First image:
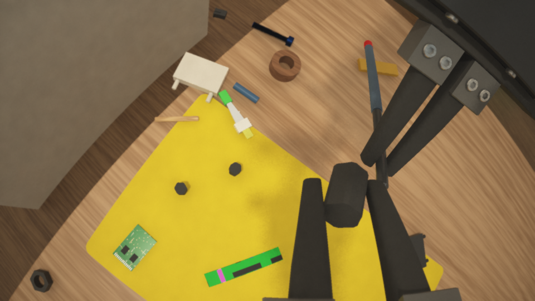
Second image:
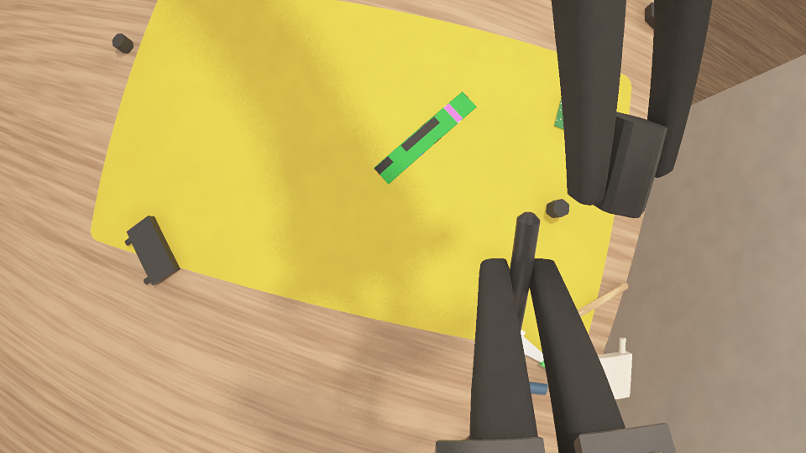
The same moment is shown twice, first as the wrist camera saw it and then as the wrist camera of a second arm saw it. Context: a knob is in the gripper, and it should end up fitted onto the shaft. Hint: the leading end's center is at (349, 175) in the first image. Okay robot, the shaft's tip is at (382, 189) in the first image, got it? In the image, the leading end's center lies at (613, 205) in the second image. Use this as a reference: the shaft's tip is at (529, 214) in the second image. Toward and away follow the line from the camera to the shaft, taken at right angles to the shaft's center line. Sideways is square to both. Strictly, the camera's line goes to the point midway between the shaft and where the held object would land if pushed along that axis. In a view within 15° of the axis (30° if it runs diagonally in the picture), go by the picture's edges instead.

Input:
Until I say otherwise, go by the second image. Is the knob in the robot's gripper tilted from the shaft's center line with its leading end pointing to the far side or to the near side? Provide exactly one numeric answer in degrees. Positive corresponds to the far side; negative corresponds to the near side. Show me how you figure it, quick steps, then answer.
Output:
If it were straight, the knob would be seen about 69° from end-on
It's seen about 74° from end-on
Its rear end leans 74 - 69 = 5° to the far side, so its leading end points to the near side
Answer: -5

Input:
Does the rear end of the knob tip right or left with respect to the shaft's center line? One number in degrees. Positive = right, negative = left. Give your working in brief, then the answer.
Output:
Leading end at (613, 205)
10 mm back along its center line: (626, 160)
If it were straight, that would be at (622, 160)
The difference has a component of 4.0 px right
At about 4.7 px/mm, that's 4.0 / 4.7 = 0.9 mm
Its rear end leans asin(0.9 / 10) = 5° that way, so its leading end points left
Answer: 5
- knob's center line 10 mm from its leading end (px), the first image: (345, 195)
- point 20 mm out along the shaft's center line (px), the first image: (383, 231)
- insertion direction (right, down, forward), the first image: [0.21, -0.67, 0.71]
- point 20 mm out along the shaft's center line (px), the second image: (540, 121)
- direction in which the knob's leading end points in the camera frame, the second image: [-0.12, 0.91, 0.40]
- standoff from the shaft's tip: 3.8 mm
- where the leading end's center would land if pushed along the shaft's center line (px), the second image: (610, 221)
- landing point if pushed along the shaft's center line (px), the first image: (349, 167)

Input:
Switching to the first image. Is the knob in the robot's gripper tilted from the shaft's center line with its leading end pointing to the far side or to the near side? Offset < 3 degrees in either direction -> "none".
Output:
none
